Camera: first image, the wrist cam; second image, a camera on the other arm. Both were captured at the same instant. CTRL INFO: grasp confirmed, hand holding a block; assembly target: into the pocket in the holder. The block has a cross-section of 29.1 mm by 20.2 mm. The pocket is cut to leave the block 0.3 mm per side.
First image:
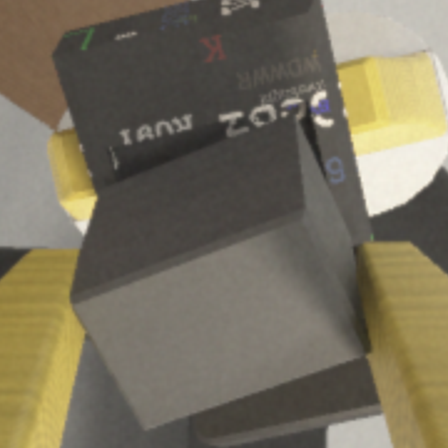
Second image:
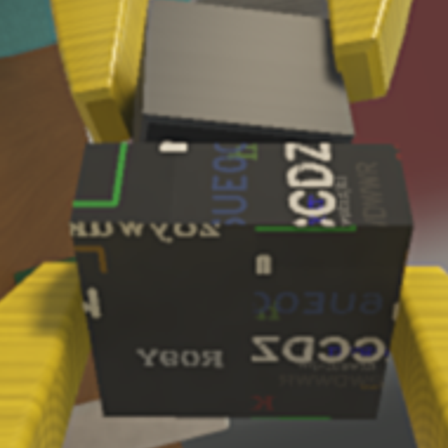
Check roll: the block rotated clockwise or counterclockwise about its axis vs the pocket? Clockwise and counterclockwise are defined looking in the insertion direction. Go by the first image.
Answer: counterclockwise
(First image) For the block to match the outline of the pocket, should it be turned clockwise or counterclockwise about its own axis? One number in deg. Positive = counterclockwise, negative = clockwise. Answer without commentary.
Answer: -10.1
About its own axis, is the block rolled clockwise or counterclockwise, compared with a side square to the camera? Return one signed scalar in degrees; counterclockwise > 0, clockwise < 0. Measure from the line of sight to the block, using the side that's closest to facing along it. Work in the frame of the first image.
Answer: 26.3
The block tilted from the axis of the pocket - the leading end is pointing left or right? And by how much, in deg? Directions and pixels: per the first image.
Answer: right, 2.2°
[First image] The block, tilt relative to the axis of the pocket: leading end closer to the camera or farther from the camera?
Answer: closer
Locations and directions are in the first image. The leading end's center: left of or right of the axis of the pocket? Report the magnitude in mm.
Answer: 0.0 mm
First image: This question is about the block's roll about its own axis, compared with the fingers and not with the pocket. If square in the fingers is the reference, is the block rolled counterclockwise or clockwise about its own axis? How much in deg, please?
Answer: counterclockwise, 23.4°
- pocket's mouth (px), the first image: (224, 190)
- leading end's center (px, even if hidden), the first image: (225, 209)
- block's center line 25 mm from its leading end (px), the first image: (220, 313)
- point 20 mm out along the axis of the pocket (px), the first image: (226, 254)
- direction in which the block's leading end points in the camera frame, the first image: [0.04, -0.39, 0.92]
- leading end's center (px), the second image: (237, 179)
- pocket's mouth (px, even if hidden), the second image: (237, 213)
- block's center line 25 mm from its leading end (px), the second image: (230, 67)
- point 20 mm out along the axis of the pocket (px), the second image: (237, 119)
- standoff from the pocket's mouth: 6.3 mm
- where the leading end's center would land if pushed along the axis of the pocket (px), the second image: (237, 212)
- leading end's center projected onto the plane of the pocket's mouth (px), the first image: (224, 191)
